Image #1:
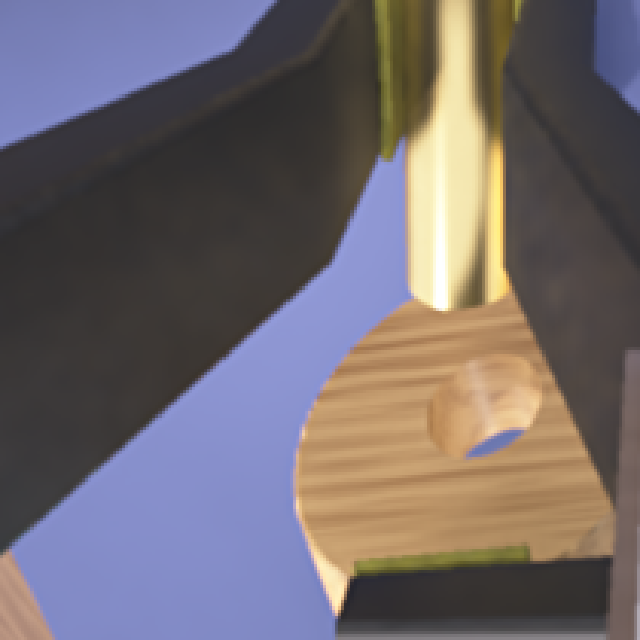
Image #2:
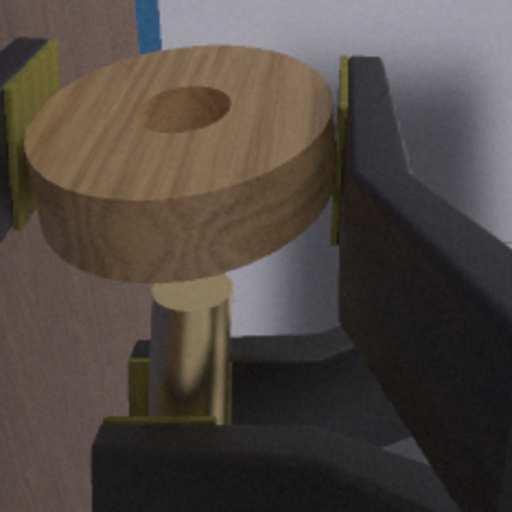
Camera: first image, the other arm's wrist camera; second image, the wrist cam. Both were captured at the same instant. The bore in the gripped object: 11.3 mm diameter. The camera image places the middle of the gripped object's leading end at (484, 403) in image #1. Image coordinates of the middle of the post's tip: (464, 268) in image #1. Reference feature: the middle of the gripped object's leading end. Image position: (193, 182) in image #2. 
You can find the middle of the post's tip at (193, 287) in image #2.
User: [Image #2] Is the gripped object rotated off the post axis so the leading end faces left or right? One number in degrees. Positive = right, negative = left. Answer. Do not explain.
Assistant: 7

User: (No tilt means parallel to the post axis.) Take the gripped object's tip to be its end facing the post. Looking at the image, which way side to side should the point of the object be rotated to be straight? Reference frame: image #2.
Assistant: Left

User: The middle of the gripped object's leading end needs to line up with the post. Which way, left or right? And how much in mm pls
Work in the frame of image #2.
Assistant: 0 mm

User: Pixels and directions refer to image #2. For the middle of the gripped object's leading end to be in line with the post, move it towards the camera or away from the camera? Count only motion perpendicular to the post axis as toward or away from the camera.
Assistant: away

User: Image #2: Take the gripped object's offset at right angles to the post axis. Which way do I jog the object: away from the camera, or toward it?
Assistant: away

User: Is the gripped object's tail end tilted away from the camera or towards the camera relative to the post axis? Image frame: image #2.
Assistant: towards

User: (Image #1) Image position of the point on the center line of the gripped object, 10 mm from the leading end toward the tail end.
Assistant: (505, 475)

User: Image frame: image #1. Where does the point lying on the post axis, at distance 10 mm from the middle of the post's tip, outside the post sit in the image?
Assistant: (464, 357)

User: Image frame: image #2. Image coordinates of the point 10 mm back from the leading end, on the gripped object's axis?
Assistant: (184, 112)

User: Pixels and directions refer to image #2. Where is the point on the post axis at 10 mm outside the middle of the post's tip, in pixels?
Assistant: (195, 215)

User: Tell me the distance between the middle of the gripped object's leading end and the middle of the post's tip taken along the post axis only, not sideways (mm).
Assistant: 15

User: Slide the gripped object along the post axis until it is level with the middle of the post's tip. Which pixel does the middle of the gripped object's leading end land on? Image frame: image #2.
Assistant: (189, 295)

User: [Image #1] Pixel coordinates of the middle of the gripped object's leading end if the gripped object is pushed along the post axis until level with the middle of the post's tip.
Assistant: (484, 268)

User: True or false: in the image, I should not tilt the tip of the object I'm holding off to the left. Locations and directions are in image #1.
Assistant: True
